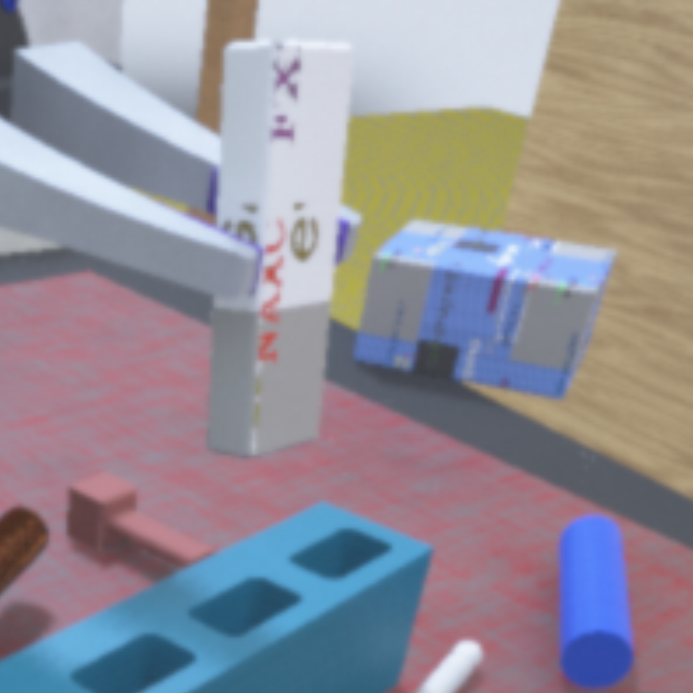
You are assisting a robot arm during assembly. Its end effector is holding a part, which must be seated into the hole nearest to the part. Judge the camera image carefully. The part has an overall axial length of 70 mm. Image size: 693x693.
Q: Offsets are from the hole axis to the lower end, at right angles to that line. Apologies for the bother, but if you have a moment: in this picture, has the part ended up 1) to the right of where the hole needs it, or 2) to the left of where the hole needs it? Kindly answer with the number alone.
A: 2
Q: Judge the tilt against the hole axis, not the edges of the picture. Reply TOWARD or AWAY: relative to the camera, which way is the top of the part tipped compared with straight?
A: AWAY
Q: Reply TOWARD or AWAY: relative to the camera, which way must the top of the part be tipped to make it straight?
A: TOWARD
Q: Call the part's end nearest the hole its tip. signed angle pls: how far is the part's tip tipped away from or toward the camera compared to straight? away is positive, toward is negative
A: -10°
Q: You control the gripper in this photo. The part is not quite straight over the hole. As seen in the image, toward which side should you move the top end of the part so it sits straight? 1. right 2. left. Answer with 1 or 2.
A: 1
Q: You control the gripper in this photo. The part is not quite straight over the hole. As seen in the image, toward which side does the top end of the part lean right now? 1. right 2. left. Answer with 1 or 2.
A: 2
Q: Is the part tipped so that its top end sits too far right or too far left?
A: left
